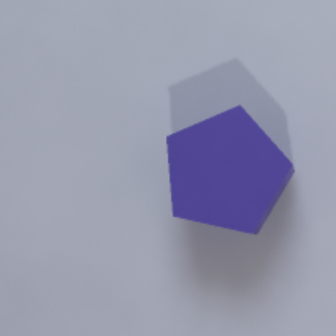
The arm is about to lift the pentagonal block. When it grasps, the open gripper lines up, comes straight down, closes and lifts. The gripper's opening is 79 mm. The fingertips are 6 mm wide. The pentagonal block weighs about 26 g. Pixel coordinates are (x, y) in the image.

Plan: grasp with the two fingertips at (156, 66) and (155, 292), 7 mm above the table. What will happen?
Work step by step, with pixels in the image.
Way in: clear.
Between the pads: nothing. They close 4 mm to the side of it.
Answer: The fingers miss it, and close on air.
